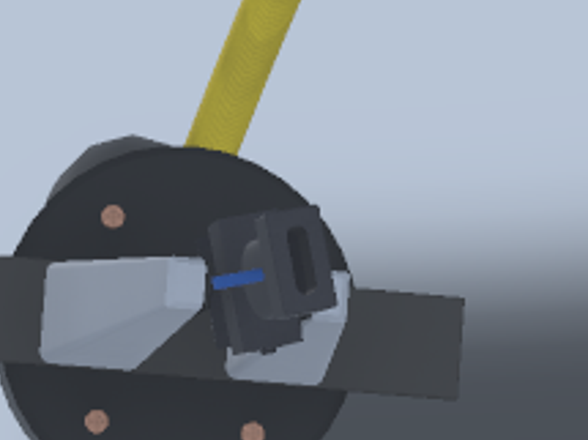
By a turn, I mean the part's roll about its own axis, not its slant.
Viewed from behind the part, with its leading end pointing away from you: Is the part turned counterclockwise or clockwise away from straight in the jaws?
clockwise

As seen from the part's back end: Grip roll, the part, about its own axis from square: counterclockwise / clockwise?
clockwise

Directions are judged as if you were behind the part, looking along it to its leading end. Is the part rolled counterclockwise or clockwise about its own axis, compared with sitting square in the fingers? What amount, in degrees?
clockwise, 15.7°

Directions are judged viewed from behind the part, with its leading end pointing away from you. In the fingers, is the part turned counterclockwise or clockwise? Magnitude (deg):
clockwise, 15.7°
